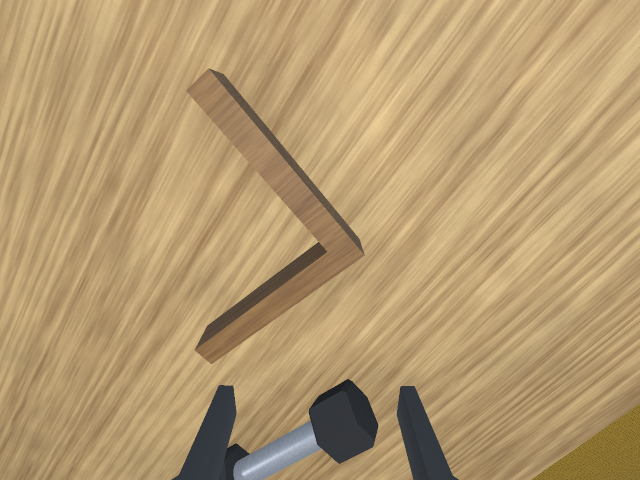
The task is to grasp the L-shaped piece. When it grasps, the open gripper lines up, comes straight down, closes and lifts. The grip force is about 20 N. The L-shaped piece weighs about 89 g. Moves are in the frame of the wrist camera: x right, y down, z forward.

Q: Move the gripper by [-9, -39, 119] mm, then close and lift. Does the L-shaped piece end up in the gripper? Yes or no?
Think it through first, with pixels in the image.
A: Open fingertips: [265, 267] and [347, 268]
Their height above the table: 13 mm
Way in: clear.
The fingers overlap it by 17 mm from their tips.
Width at the pads: 44 mm
Once gripped, the pads press on it head-on.
Weight: about 89 g
Center of mass: [276, 240], 34 mm horizontally from the middle of where it's gripped
The pads can hold that.
Answer: Yes

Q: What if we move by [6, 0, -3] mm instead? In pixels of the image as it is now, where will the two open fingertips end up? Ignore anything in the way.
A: [250, 404] and [418, 405]
